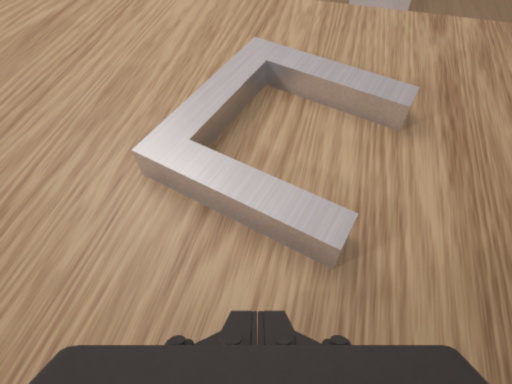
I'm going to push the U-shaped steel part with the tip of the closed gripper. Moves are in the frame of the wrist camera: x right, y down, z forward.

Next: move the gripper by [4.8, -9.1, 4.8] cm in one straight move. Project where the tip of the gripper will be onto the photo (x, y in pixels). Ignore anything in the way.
[356, 105]

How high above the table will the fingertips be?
2.4 cm

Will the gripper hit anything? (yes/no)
yes
